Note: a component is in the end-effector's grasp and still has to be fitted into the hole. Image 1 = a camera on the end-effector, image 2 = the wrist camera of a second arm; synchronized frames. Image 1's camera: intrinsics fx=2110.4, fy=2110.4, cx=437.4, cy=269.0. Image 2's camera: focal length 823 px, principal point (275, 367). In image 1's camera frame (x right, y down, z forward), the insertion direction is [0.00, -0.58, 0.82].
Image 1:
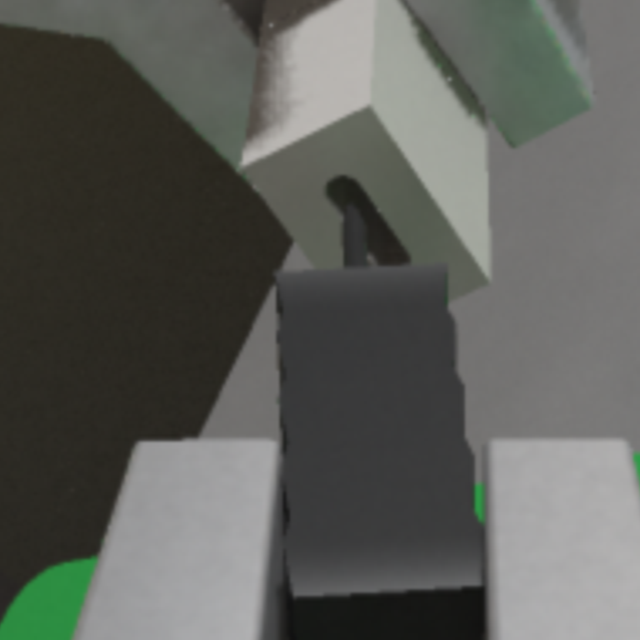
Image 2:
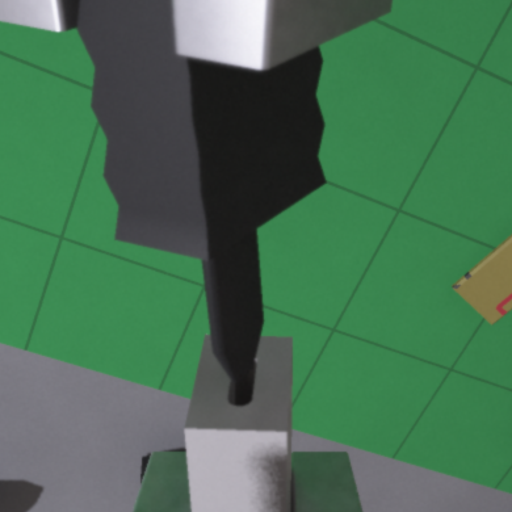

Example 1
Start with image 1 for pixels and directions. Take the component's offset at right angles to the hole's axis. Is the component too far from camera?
No

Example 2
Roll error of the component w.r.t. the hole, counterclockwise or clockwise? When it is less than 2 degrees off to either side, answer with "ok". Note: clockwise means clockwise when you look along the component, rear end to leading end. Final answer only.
Clockwise

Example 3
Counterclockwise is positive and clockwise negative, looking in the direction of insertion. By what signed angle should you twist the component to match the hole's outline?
+29.2°

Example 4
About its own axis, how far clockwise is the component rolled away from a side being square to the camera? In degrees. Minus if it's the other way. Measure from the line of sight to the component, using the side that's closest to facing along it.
2.2

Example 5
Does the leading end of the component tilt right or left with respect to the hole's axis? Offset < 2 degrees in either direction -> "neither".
Left

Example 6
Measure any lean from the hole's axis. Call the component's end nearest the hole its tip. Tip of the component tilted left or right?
Left
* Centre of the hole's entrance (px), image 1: (368, 226)
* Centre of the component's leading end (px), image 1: (351, 225)
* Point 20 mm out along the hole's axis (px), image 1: (356, 445)
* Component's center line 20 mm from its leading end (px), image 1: (370, 453)
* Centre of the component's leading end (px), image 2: (242, 374)
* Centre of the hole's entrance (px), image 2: (242, 379)
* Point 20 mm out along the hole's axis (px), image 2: (236, 171)
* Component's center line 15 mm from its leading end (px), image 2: (227, 215)
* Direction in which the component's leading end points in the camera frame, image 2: [0.06, 0.84, 0.54]
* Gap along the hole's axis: 1.7 mm
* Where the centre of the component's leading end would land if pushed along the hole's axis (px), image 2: (243, 389)
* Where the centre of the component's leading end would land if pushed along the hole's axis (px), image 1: (352, 209)

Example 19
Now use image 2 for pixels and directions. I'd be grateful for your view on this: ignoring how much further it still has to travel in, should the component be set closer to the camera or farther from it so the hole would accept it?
farther

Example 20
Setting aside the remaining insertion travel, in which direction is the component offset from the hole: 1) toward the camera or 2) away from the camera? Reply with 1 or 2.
1
